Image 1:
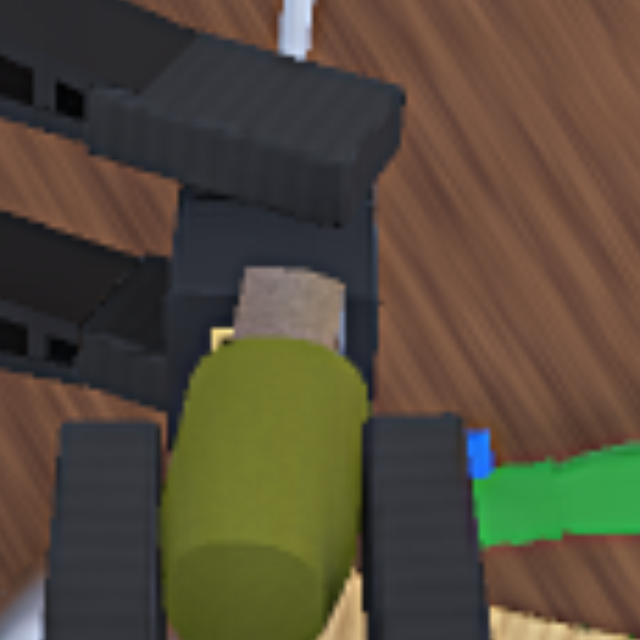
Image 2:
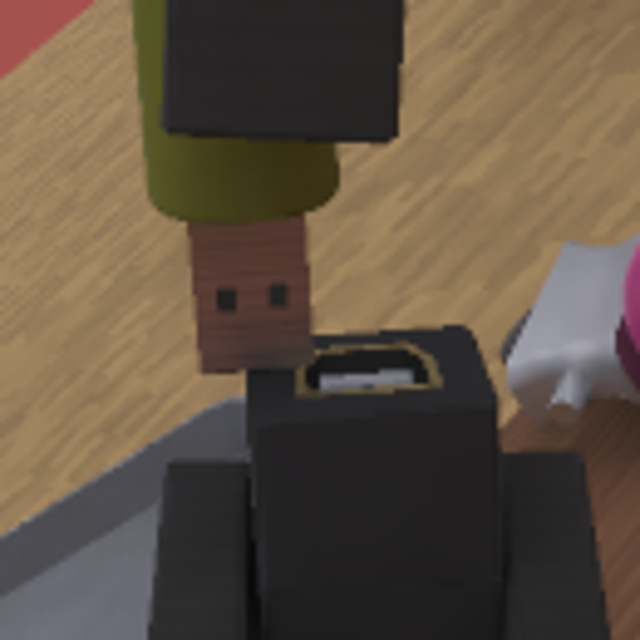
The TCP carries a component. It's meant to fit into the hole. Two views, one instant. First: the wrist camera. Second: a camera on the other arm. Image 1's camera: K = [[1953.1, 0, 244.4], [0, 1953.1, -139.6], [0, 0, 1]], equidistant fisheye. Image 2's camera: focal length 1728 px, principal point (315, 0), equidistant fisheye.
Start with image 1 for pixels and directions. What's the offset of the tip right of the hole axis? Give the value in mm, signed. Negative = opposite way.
+2
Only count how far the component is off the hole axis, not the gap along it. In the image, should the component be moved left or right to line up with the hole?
Left
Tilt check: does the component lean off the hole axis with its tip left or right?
Right
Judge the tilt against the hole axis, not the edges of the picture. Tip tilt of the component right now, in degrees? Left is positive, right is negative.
-5°
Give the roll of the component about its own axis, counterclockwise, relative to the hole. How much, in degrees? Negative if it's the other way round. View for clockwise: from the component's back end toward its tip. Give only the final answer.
+2
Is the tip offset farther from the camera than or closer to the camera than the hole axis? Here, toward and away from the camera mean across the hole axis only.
Closer
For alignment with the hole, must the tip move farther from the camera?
Yes
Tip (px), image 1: (296, 310)
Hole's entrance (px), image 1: (270, 380)
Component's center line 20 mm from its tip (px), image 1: (267, 479)
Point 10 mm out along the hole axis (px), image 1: (266, 461)
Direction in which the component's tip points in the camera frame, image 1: [0.12, -0.37, 0.92]
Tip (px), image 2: (255, 351)
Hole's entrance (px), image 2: (365, 368)
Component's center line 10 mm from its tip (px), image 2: (245, 220)
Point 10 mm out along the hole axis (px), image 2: (357, 233)
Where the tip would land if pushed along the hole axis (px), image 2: (256, 367)
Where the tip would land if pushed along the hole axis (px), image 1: (296, 301)
